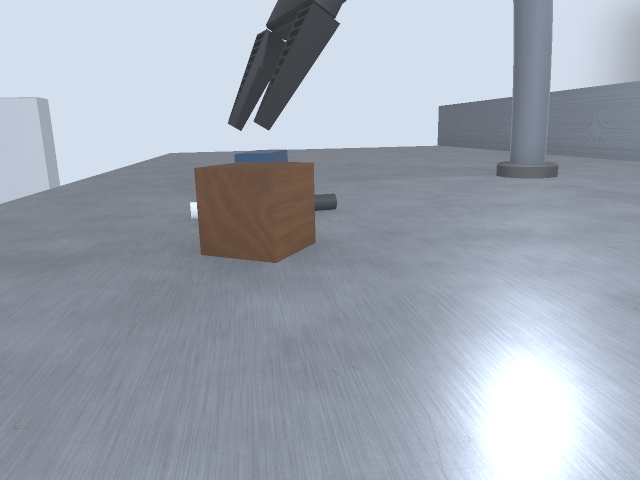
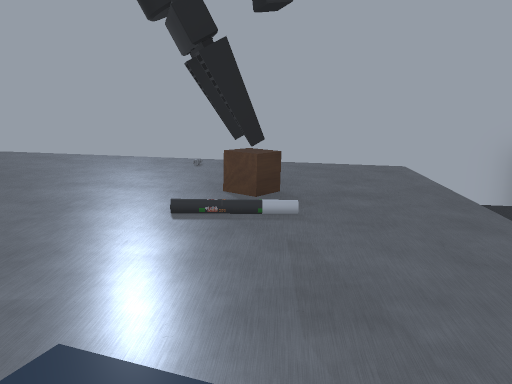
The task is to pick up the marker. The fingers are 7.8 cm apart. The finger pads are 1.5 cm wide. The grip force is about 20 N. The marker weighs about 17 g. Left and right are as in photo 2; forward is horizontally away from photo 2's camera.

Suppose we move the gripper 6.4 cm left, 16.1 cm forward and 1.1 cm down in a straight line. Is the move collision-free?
Yes
